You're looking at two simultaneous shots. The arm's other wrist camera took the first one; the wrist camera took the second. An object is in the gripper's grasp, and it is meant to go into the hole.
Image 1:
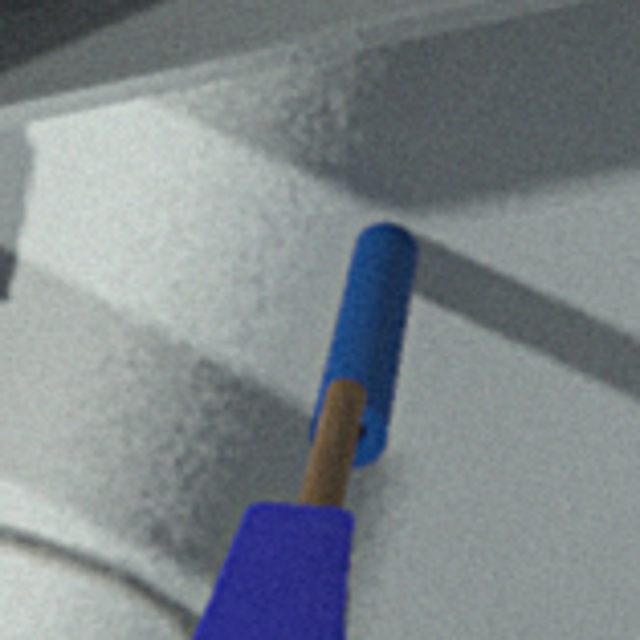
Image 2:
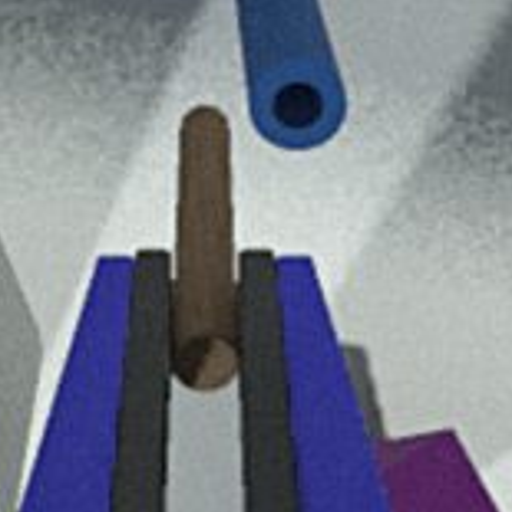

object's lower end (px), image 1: (346, 394)
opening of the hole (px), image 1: (348, 436)
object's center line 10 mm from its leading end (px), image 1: (333, 448)
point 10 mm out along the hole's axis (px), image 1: (337, 491)
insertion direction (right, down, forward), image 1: [0.01, -0.33, 0.94]
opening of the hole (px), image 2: (297, 105)
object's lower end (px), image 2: (204, 127)
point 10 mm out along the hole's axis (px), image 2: (307, 152)
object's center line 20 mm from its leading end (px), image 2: (204, 240)
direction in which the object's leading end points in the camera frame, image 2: [0.00, -0.28, 0.96]
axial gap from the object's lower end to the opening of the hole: 4.2 mm
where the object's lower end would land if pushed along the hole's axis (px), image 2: (204, 108)
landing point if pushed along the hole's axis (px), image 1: (350, 372)
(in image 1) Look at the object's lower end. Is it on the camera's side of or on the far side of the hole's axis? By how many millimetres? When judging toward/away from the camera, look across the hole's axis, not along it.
8.2 mm to the camera's side
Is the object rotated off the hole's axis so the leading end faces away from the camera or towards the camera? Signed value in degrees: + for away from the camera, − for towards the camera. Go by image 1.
1
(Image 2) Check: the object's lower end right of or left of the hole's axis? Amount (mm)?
8.3 mm left
